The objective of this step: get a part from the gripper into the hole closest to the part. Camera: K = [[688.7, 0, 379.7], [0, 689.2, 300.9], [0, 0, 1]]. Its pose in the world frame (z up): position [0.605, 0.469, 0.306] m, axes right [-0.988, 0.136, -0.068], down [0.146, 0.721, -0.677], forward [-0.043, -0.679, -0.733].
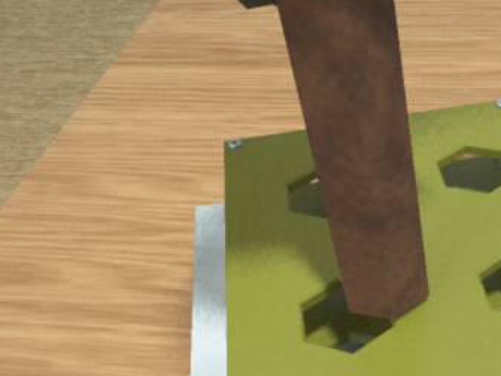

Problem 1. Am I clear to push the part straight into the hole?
No. Tilt the part's back end 4° right and 4° to the near side, pivoting on its lower end. Move the part 15.3 mm left and 8.1 mm to the near side. Then push it straight in.
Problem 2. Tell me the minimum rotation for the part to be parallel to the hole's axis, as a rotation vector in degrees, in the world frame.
[-4, -3, 0]
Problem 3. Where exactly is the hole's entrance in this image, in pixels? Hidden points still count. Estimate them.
(346, 313)
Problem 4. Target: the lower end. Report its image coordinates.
(385, 287)
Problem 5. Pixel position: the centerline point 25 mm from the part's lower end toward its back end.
(376, 234)
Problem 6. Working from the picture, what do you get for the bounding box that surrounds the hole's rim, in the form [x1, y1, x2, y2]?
[301, 279, 392, 350]
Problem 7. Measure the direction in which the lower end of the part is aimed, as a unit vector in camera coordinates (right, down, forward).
[0.14, 0.72, 0.69]
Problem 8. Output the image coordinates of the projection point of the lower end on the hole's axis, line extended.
(345, 309)
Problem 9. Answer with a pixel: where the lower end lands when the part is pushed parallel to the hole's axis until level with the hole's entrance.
(385, 291)
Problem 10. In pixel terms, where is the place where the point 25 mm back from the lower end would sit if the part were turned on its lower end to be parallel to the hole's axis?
(381, 236)
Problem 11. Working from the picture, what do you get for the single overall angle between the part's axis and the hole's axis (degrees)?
5
